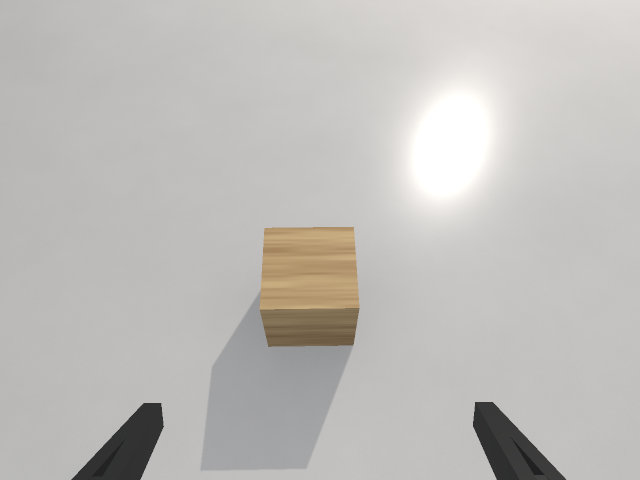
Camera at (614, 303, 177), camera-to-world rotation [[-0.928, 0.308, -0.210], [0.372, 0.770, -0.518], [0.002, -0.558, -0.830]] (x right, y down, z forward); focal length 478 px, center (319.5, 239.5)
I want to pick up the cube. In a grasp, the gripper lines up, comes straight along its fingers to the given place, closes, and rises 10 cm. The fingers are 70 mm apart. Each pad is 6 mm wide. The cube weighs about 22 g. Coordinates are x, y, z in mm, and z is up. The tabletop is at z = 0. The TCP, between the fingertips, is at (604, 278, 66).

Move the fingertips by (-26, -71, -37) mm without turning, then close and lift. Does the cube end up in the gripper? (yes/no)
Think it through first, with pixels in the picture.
Open fingertips: (219, 232) and (405, 232)
Their height above the table: 29 mm
Way in: clear.
The fingers overlap it by 10 mm from their tips.
Width at the pads: 32 mm
Once gripped, the pads press on it head-on.
Weight: about 22 g
Center of mass: (310, 288)
The pads can hold that.
Answer: yes

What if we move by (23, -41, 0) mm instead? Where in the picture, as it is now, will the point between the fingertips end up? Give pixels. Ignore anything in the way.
(177, 295)

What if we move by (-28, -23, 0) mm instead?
(384, 291)

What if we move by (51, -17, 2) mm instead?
(71, 426)
